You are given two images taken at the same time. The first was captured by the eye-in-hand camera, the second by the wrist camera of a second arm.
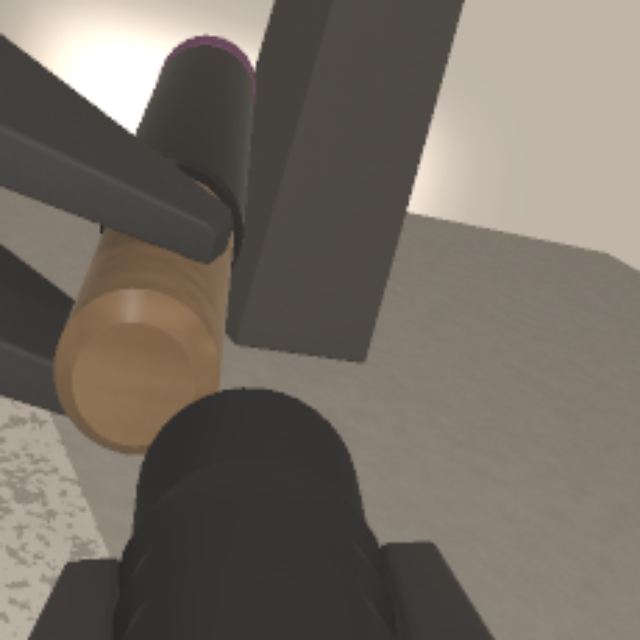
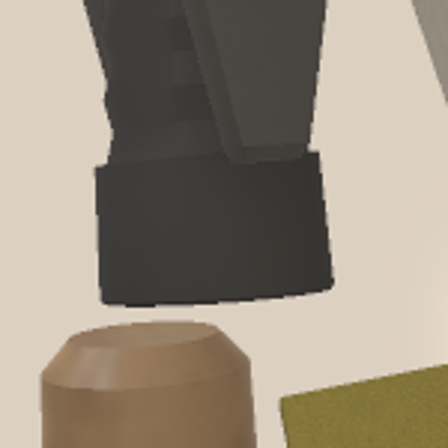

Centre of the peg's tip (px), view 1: (133, 384)
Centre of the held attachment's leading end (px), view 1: (247, 495)
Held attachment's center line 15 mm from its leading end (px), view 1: (254, 629)
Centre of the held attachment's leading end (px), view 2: (217, 295)
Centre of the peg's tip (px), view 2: (143, 334)
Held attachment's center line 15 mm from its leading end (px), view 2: (202, 98)
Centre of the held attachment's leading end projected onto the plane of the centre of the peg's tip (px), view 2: (217, 304)
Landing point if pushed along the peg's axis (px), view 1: (247, 490)
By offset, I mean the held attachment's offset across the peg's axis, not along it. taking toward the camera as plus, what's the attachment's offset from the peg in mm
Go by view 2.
-12 mm
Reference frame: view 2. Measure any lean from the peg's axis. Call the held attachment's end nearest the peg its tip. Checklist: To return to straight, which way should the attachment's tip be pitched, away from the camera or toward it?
The tip should be pitched 3° away from the camera.
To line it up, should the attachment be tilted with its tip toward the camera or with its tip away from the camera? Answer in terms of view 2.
Tilt it 3° with its tip away from the camera.
